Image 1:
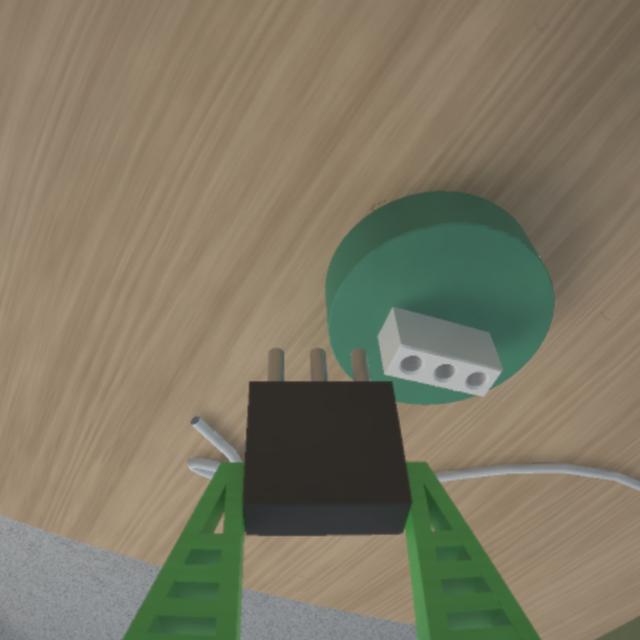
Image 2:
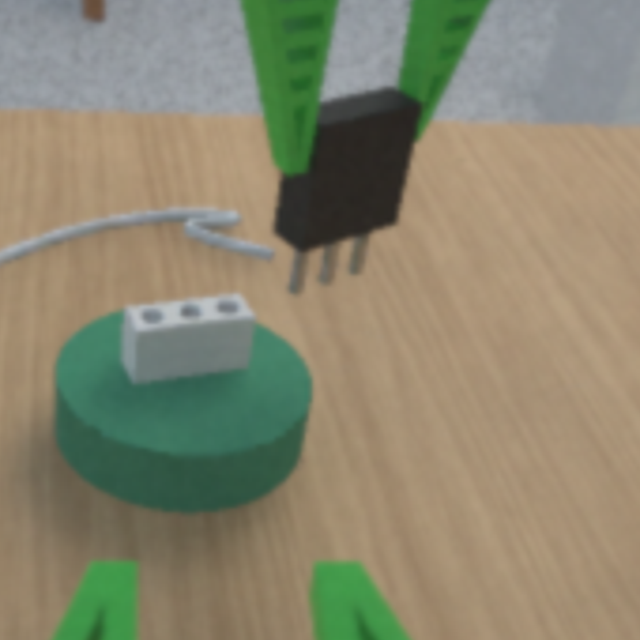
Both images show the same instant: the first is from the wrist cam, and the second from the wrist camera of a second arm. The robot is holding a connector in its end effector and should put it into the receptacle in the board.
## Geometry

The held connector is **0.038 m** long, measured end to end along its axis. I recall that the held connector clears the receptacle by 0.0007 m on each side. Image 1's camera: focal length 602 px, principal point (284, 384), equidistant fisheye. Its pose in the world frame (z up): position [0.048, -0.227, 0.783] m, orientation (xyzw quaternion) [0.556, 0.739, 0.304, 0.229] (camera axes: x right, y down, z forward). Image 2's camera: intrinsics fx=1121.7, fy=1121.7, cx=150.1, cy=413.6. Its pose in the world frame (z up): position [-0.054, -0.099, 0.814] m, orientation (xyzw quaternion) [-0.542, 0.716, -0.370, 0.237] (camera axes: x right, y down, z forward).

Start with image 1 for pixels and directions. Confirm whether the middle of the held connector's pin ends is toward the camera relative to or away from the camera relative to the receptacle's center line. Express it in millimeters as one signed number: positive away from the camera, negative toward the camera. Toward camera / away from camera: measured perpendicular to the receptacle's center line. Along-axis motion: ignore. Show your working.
Image 1: leading end at (317, 353), receptacle at (445, 373)
Image 2: leading end at (325, 281), receptacle at (189, 311)
Let g be the gap along the axis, d the offset away from image 1's camera, and s the offset to the right in image 1
s ≈ -24.8 mm
In image 1 it looks -10.1 mm out along the axis: 0.72 g + 0.69 d + 0.09 s = -10.1
In image 2 it looks 27.1 mm across the axis (right is positive): -0.79 d - 0.61 s = 27.1
Solving: g = 3.6 mm, d = -15.2 mm
Answer: -15.2
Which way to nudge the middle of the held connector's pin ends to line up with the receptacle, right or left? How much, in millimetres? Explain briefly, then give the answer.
Leading end at (317, 353), receptacle at (445, 373)
Gap along the axis ≈ 3.6 mm
Pushed straight in, it lands at (317, 341)
Its miss has a component of 121.2 px left
Scale that way ≈ 4.88 px/mm
Offset = 121.2 / 4.88 = 24.8 mm
Answer: 24.8 mm right
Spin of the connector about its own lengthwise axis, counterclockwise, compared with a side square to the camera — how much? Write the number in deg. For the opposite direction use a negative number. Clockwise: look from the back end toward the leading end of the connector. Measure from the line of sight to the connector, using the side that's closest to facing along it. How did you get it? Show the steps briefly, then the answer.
Across its leading end, its midline runs from (268, 353) to (366, 354)
Square to the camera, that would run from (269, 356) to (366, 351)
So it's rolled about 5° clockwise
Answer: -5
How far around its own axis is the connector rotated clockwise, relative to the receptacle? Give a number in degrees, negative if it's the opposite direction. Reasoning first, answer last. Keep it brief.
Across its leading end, its midline runs from (268, 353) to (366, 354)
Matched to the receptacle, that would run from (270, 343) to (363, 364)
So it's rolled about 16° counterclockwise
Answer: -16
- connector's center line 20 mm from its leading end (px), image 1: (322, 432)
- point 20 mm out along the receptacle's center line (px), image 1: (464, 446)
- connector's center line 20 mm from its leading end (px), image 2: (342, 192)
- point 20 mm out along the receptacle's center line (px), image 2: (198, 221)
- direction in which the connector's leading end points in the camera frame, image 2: [-0.06, 0.79, 0.61]
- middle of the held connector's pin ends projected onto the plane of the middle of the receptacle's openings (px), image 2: (323, 296)
